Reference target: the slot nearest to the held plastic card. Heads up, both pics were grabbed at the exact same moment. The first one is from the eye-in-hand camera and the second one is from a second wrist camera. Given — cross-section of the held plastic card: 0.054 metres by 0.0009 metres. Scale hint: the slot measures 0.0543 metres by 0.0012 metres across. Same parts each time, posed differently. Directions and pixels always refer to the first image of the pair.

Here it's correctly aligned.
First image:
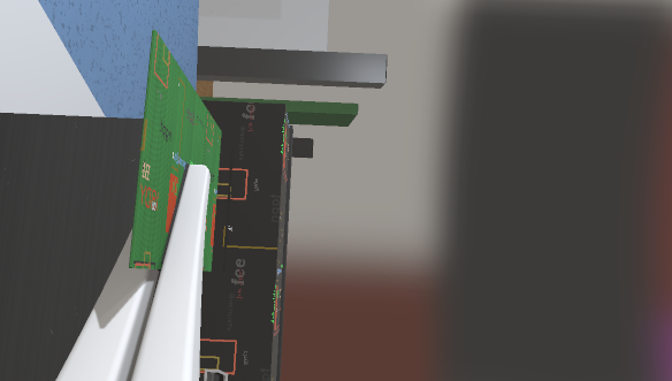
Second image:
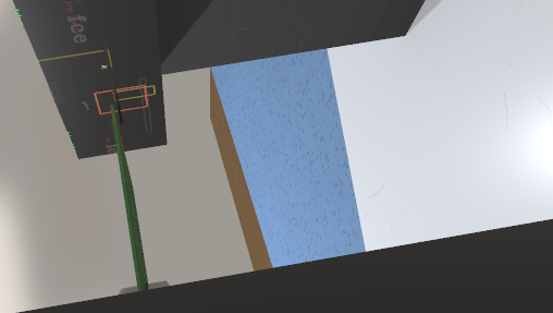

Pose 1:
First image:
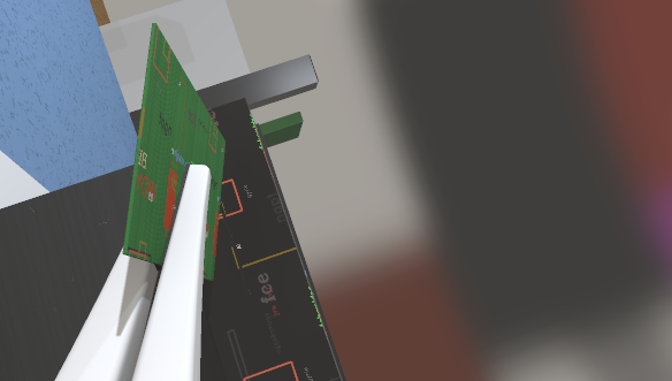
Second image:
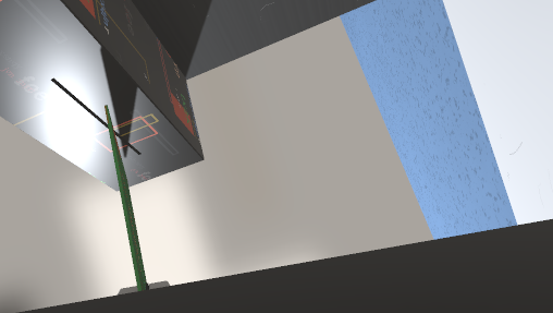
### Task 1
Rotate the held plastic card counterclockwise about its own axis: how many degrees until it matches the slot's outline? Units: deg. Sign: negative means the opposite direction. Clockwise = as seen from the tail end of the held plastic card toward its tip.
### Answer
22
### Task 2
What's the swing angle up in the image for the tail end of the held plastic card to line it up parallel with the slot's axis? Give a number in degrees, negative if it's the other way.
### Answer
-3
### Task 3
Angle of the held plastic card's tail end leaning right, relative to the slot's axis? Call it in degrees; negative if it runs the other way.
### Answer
-1
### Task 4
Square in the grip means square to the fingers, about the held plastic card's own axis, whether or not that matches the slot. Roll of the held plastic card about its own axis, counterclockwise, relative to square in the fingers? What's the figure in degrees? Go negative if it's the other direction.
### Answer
0
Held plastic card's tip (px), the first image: (218, 209)
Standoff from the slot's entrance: 6.6 mm

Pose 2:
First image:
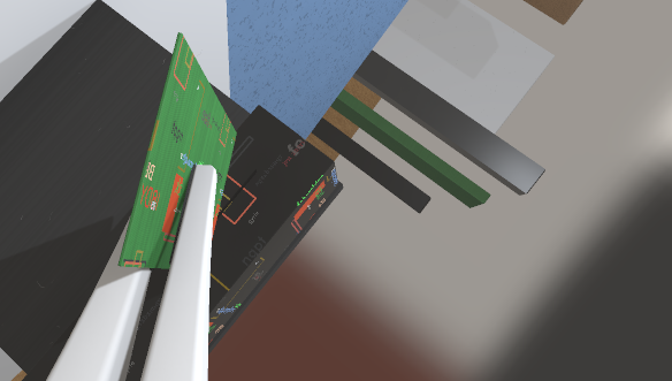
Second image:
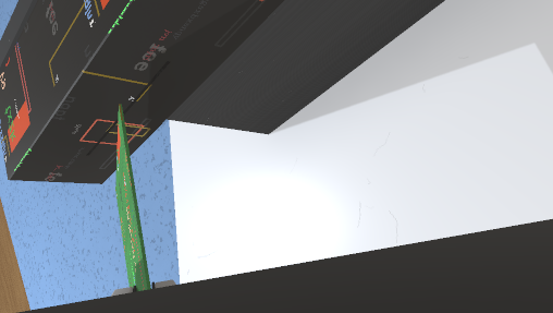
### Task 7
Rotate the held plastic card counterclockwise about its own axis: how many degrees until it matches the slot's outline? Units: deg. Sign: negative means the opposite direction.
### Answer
-28
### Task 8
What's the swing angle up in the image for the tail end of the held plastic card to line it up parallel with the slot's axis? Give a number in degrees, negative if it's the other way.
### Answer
4
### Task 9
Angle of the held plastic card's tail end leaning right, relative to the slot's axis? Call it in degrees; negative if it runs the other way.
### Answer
5
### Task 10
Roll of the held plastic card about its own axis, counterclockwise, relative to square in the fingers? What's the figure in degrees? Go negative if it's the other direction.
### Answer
-9
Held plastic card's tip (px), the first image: (220, 200)
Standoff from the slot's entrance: 9.7 mm

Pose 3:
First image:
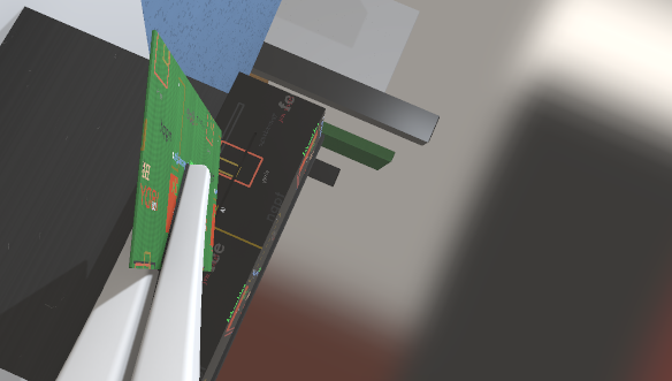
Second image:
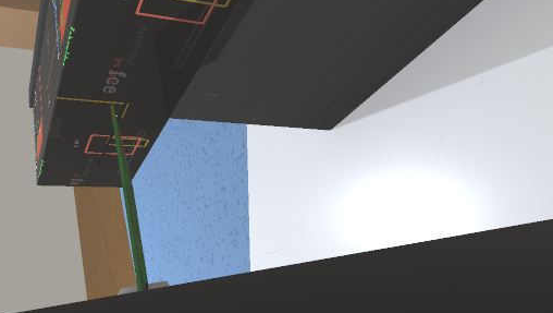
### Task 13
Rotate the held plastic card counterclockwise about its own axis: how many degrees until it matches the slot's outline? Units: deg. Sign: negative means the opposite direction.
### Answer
-21
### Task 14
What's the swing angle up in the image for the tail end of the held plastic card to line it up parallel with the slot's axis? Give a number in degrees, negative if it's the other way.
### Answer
3
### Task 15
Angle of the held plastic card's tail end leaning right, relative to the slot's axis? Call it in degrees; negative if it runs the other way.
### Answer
-2
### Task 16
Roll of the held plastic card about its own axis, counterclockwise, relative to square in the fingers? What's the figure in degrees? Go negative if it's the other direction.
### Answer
0
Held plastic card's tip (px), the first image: (215, 200)
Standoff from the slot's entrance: 13.1 mm

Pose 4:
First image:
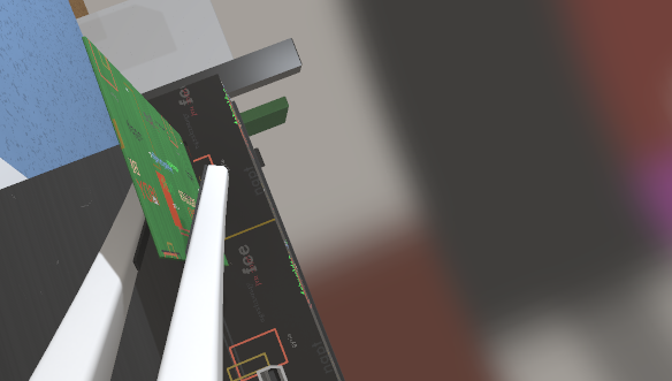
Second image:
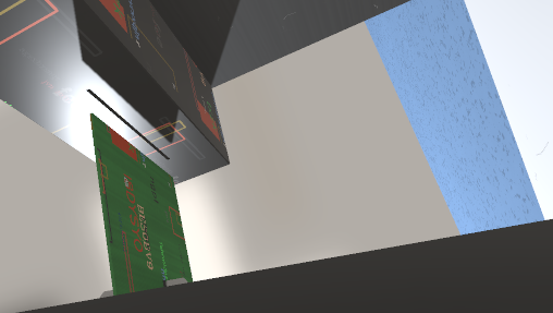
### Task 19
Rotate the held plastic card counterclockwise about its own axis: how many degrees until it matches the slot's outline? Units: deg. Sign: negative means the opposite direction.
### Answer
0
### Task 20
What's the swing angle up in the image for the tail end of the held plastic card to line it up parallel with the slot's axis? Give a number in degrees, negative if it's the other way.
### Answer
0
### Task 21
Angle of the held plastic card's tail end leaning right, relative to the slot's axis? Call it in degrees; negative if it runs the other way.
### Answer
0
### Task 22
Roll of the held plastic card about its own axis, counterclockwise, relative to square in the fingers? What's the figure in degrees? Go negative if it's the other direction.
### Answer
24
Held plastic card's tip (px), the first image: (203, 199)
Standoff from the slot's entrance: 8.0 mm
